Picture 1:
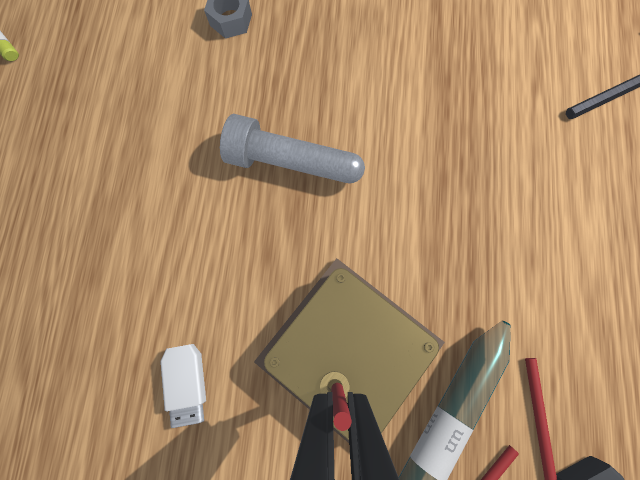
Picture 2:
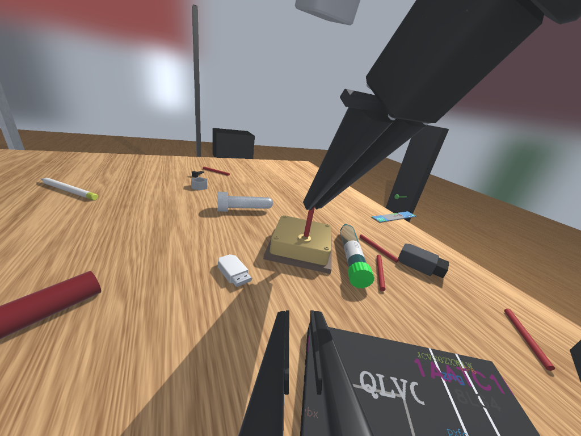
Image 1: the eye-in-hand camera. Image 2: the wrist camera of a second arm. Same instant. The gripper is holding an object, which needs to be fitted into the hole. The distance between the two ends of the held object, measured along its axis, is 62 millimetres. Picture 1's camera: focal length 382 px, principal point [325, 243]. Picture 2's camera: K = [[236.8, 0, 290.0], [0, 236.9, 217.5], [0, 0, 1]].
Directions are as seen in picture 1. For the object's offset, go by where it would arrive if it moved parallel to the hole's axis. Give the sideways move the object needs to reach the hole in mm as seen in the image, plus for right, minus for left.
-1.1 mm
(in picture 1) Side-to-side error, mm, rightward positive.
1.1 mm
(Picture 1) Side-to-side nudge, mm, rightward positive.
-1.1 mm
